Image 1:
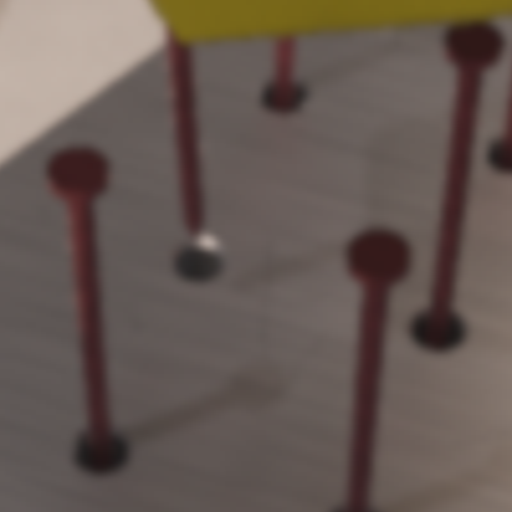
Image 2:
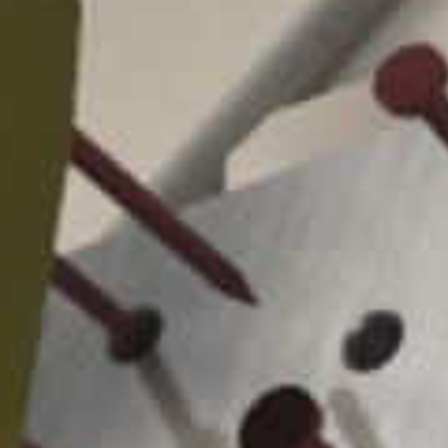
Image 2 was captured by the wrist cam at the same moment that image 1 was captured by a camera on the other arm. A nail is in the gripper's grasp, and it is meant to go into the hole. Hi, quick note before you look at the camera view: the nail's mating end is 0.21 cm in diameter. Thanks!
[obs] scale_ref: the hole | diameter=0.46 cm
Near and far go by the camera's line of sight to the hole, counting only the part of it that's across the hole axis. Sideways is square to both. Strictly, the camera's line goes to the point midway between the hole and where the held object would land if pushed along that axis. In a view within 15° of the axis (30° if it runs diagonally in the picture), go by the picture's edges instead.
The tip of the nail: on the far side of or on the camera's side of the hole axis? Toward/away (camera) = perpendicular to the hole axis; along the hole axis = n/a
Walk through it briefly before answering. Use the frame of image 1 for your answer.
Image 1: tip at (195, 240), hole at (198, 260)
Image 2: tip at (257, 305), hole at (372, 341)
Let g be the gap along the axis, d the offset away from image 1's camera, and s the offset to the right in image 1
s ≈ -0.2 mm
In image 1 it looks 1.7 mm out along the axis: 0.66 g + 0.75 d = 1.7
In image 2 it looks 7.7 mm out along the axis: 0.69 g - 0.41 d - 0.6 s = 7.7
Solving: g = 8.1 mm, d = -4.9 mm
=> camera's side
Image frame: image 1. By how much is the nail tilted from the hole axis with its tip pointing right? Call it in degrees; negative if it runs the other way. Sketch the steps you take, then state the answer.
Tip at (195, 240)
20 mm back along its center line: (182, 78)
If it were straight, that would be at (192, 68)
The difference has a component of 10.1 px left
At about 12.82 px/mm, that's 10.1 / 12.82 = 0.8 mm
Its tail end leans asin(0.8 / 20) = 2° that way, so its tip points right
=> +2
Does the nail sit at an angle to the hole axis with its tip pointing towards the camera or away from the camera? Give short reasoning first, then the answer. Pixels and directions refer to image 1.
Tip at (195, 240)
20 mm back along its center line: (182, 78)
If it were straight, that would be at (192, 68)
The difference has a component of 9.3 px towards the camera
At about 9.01 px/mm, that's 9.3 / 9.01 = 1.0 mm
Its tail end leans asin(1.0 / 20) = 3° that way, so its tip points away from the camera
=> away
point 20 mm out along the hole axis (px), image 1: (195, 100)
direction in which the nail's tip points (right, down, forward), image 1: [0.05, 0.54, 0.84]
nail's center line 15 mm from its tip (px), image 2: (129, 194)
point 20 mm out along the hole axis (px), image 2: (227, 200)
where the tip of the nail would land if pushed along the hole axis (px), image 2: (315, 358)
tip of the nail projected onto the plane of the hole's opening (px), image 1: (196, 301)
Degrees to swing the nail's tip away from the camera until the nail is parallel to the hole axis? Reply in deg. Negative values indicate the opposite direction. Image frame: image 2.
+4
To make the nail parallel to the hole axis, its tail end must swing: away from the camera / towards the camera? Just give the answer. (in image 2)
towards
